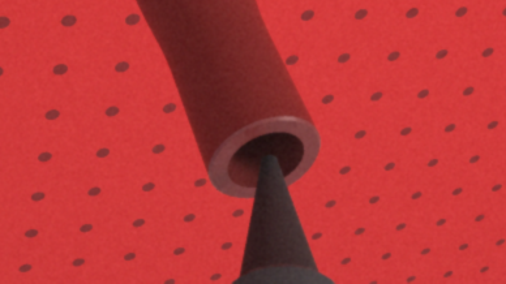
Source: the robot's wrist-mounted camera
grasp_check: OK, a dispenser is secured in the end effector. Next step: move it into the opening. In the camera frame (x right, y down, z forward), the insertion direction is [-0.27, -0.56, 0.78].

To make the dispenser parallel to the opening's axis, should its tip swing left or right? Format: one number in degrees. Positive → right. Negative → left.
-15
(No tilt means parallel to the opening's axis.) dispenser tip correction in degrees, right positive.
-15
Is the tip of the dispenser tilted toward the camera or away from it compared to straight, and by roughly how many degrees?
Away from the camera, 5°
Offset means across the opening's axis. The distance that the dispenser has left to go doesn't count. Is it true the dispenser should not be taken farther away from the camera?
No
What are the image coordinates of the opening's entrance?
(266, 160)
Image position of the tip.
(269, 160)
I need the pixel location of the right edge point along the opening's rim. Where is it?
(303, 144)
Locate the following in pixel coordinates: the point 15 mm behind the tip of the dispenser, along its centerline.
(276, 249)
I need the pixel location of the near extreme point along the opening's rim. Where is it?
(256, 137)
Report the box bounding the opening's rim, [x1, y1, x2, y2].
[227, 132, 304, 187]
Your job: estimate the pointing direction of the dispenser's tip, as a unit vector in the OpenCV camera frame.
[0.00, -0.58, 0.81]
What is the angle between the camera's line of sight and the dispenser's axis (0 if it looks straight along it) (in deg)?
51 degrees
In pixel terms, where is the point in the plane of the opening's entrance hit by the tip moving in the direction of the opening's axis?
(266, 152)
